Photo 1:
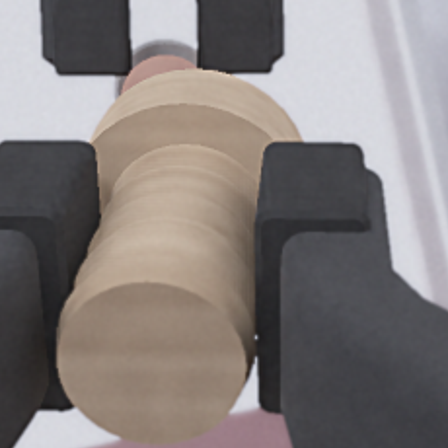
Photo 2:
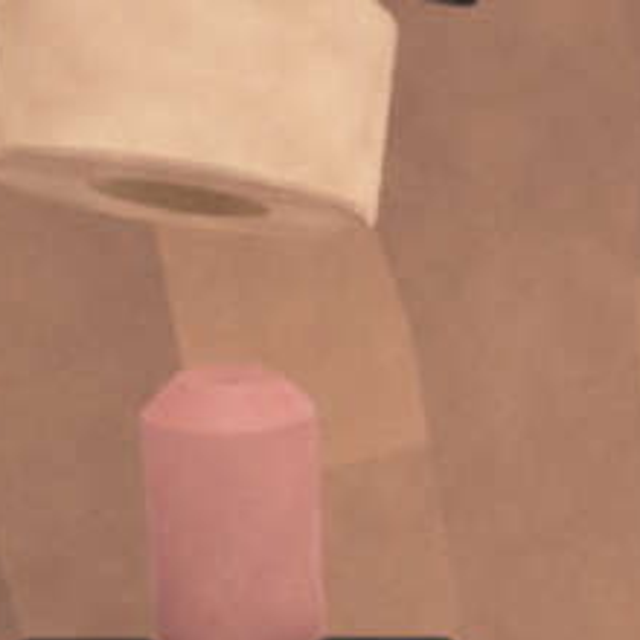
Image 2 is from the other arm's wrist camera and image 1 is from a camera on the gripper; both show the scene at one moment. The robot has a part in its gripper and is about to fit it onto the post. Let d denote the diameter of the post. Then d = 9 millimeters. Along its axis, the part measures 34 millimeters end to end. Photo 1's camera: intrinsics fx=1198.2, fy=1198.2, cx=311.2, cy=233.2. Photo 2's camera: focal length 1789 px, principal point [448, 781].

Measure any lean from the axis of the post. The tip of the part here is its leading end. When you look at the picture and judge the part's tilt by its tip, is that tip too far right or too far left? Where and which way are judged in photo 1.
The tip is too far right.
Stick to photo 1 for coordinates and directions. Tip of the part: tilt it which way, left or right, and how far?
7° to the left
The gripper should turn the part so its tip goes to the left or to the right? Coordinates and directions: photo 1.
So the tip goes to the left.
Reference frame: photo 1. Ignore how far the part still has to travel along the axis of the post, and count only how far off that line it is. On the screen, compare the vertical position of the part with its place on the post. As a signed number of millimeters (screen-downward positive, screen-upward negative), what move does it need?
-6.6 mm
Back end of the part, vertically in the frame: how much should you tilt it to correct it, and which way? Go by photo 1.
16°, up
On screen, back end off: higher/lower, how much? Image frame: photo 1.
Lower, 16°
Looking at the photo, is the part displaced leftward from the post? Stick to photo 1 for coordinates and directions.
No
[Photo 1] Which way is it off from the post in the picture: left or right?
Right
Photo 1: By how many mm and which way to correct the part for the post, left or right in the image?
2.8 mm left
